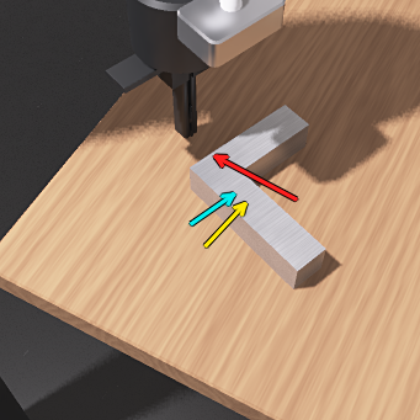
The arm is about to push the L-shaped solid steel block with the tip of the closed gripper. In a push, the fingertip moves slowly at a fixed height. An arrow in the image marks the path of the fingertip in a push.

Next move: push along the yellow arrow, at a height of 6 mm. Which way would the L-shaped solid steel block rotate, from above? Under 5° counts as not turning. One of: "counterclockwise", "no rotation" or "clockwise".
no rotation
